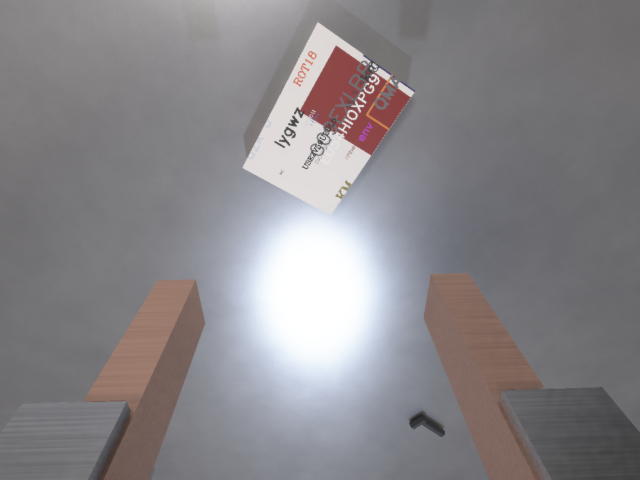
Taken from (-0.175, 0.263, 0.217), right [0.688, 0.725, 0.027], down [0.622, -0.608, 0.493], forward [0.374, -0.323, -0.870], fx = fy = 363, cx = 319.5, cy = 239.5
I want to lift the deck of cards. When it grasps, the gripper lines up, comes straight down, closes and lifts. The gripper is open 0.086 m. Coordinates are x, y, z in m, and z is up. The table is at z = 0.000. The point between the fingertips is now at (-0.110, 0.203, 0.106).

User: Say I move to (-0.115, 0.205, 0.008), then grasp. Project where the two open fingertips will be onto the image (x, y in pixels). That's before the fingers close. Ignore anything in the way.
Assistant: (238, 192) and (378, 189)

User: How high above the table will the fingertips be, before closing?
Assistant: 0.008 m

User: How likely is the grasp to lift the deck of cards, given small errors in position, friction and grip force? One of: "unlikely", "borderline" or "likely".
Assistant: unlikely
